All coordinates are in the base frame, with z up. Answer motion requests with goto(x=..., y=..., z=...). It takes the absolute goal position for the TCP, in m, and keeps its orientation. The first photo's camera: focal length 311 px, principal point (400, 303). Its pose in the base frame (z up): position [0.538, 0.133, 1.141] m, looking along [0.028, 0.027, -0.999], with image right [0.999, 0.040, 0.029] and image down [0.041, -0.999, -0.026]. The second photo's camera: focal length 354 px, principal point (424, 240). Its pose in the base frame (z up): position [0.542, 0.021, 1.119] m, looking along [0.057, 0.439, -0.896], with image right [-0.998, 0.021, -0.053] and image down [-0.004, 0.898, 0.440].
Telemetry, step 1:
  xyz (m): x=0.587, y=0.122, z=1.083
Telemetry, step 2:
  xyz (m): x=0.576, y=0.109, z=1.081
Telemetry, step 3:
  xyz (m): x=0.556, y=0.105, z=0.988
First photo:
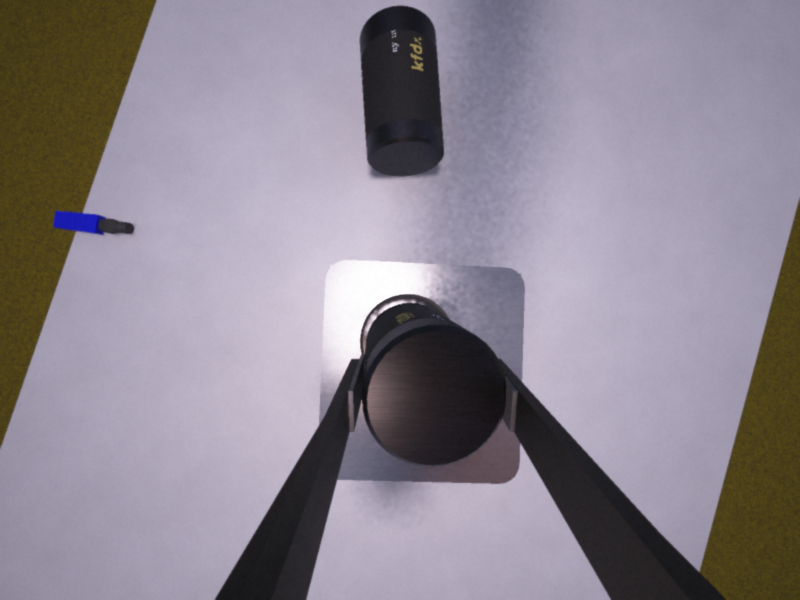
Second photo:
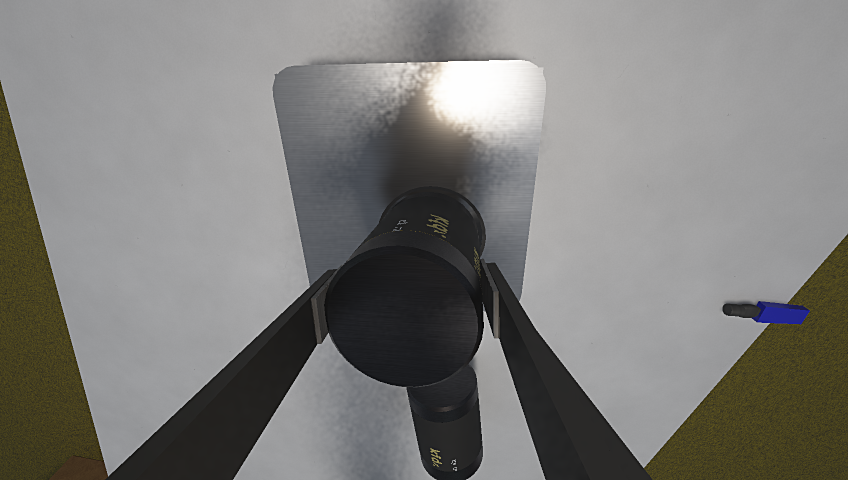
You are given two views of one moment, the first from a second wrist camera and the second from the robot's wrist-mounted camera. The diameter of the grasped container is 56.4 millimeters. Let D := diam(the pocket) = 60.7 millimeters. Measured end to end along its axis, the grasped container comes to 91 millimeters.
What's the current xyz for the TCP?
x=0.556, y=0.105, z=0.988
